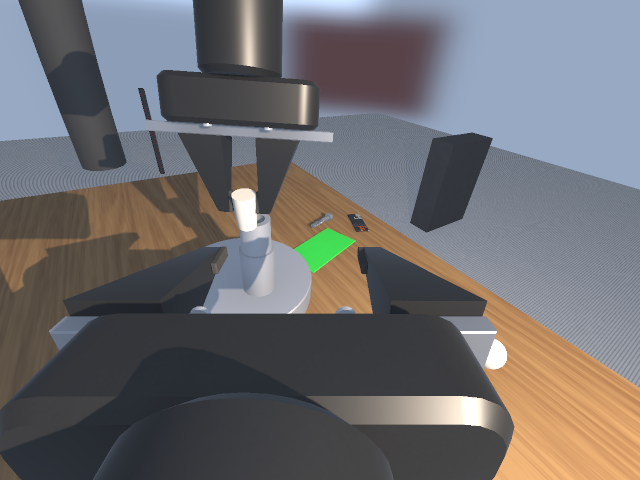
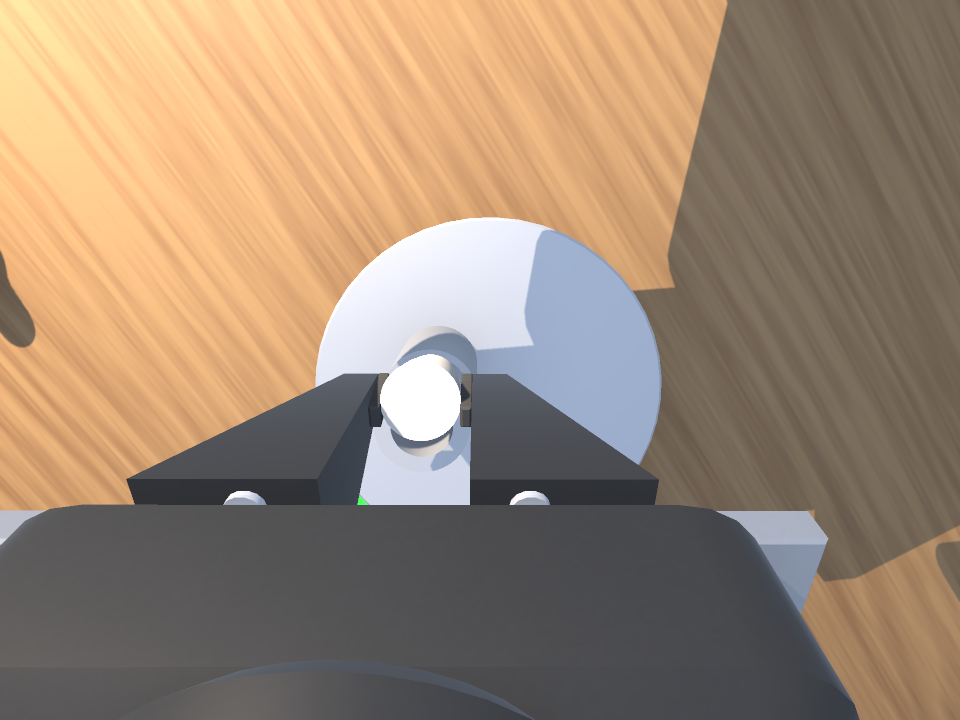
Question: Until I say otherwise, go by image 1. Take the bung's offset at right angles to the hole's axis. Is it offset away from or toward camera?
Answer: Toward
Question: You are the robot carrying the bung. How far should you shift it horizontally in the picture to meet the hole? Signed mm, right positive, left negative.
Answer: +5.2 mm
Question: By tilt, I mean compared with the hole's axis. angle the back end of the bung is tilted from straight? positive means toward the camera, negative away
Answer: +6°
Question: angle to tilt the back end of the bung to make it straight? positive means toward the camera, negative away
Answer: -6°
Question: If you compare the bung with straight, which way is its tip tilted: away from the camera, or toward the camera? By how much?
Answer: Away from the camera, 6 degrees
